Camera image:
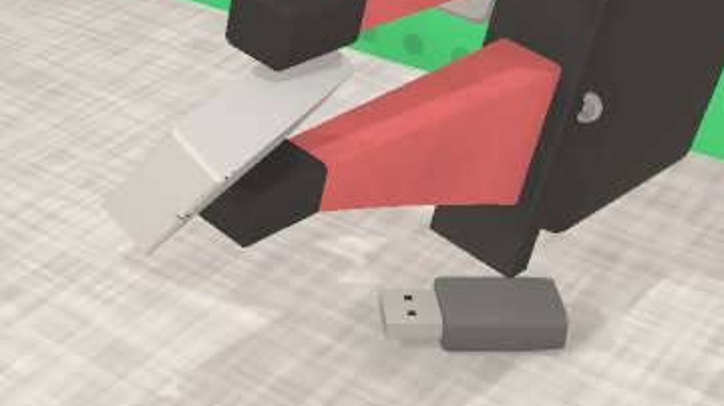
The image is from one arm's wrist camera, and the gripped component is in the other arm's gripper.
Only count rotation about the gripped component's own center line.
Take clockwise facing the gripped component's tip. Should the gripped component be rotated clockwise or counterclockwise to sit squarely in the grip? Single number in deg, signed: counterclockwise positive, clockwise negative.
29.0
